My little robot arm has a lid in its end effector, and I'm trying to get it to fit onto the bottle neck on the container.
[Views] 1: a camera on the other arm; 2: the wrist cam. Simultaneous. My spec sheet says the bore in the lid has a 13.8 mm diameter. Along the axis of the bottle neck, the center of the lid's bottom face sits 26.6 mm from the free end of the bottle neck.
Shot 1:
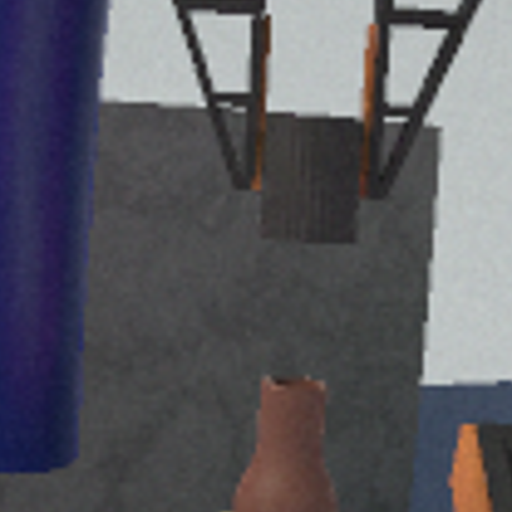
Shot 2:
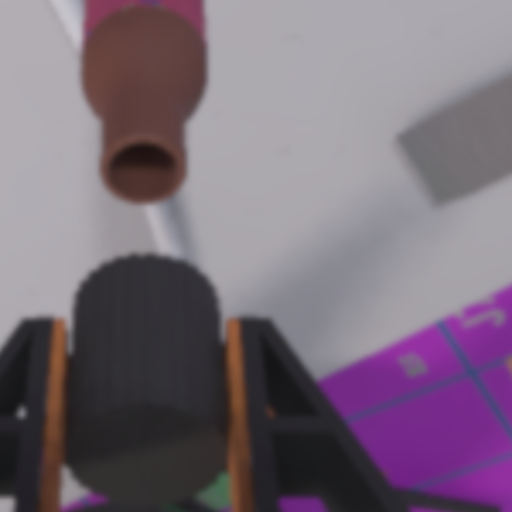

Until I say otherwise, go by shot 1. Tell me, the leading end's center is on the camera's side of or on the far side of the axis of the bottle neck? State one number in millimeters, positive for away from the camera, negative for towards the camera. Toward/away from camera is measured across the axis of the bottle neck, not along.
0.2
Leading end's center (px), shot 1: [306, 239]
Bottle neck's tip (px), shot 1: [294, 382]
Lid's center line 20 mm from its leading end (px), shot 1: [313, 130]
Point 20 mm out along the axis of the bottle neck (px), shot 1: [301, 275]
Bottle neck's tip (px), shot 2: [143, 171]
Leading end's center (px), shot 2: [146, 307]
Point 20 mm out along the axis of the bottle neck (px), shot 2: [142, 271]
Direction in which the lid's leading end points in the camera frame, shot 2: [0.00, -0.72, 0.69]
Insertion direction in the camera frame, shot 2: [0.00, -0.72, 0.69]
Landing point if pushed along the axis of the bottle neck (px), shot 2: [147, 170]
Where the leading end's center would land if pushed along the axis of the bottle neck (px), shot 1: [297, 382]
